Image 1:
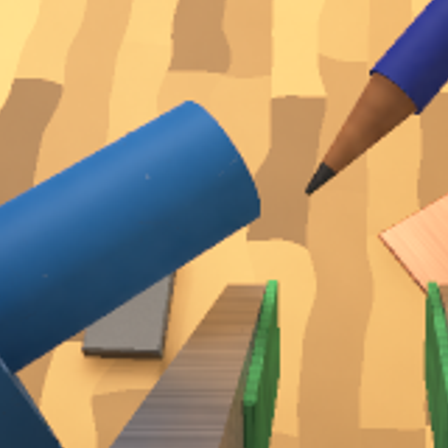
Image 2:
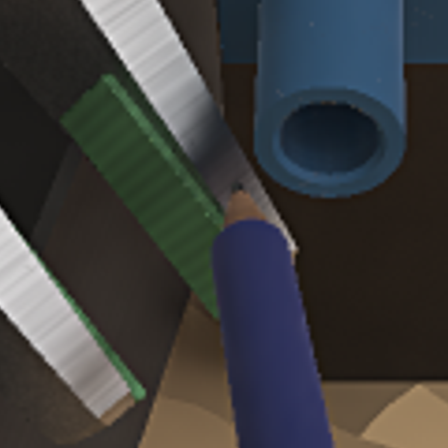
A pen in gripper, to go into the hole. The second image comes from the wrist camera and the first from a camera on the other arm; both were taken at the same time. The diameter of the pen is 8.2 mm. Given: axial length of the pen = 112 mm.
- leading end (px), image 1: (306, 193)
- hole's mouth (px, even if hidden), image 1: (220, 160)
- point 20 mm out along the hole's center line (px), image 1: (347, 84)
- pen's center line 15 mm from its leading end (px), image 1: (386, 102)
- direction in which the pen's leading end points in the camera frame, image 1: [-0.65, 0.75, -0.10]
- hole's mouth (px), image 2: (329, 143)
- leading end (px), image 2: (237, 184)
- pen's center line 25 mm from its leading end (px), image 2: (257, 294)
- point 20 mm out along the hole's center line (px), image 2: (326, 279)
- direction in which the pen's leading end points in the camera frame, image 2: [-0.12, -0.55, 0.83]
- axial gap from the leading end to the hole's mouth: 0.0057 m
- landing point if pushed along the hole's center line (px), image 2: (239, 148)
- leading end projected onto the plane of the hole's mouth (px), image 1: (268, 218)

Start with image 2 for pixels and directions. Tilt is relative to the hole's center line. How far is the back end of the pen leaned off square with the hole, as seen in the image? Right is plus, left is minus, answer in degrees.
7°

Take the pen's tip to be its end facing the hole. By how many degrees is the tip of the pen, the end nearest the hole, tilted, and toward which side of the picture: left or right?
7° to the left

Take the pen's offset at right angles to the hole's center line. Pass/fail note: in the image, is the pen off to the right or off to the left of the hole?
Off to the left

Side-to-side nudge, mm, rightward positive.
9.9 mm

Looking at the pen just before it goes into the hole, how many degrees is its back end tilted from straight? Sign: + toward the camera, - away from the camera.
+20°

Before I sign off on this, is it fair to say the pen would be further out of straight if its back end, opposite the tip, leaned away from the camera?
No

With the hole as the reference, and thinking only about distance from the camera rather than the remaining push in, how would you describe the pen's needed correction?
Closer to the camera

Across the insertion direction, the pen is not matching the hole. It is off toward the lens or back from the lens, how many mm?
Back from the lens, 1.3 mm.

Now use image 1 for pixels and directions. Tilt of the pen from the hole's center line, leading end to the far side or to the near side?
far side

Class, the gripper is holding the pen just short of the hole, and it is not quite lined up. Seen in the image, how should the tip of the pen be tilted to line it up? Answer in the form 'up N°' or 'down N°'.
up 17°

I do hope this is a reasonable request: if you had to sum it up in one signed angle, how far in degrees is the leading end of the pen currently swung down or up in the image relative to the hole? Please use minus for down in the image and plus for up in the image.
-17°
